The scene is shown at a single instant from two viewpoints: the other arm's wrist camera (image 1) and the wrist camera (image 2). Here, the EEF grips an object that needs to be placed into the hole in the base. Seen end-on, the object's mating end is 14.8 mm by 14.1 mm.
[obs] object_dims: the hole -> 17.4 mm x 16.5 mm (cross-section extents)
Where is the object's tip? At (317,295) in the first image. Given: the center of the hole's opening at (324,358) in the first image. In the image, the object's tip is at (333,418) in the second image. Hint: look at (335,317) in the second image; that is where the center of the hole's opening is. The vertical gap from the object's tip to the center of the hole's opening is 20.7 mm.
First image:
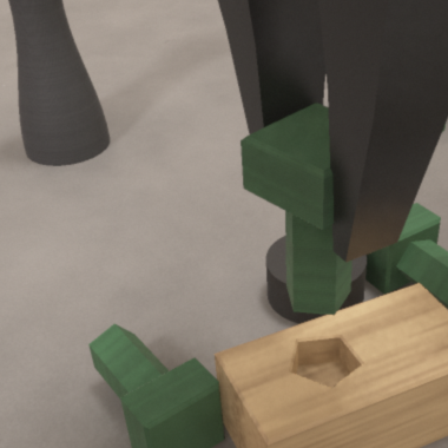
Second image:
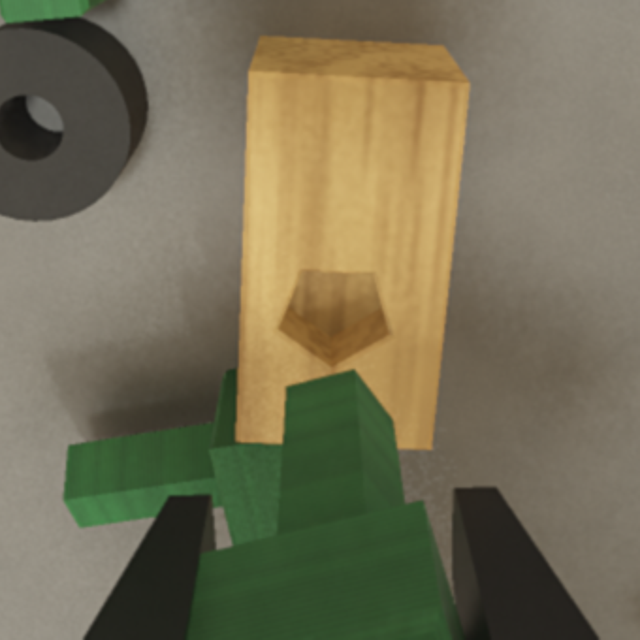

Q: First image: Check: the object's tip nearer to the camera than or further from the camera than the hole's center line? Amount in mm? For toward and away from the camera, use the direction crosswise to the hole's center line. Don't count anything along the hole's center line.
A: 0.5 mm nearer

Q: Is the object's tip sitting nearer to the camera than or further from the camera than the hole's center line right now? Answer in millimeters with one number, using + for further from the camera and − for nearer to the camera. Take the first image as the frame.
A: -0.5

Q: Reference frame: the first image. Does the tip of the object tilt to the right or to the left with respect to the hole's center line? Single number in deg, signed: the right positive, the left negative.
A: 0

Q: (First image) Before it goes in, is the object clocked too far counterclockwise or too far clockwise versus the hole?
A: counterclockwise

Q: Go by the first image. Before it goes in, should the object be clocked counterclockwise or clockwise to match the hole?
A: clockwise
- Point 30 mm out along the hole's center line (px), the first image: (326,261)
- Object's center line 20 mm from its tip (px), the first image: (318,222)
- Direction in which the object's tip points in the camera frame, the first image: [0.05, 0.80, 0.60]
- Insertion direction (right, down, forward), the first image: [0.05, 0.80, 0.60]
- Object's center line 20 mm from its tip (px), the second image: (337,543)
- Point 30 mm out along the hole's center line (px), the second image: (341,455)
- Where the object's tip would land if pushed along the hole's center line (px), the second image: (330,329)
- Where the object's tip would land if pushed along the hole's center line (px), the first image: (316,359)

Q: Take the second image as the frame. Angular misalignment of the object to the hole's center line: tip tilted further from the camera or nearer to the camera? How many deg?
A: 0°

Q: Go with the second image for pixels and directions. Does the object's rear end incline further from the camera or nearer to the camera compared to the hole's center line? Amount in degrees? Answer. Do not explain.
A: 0°
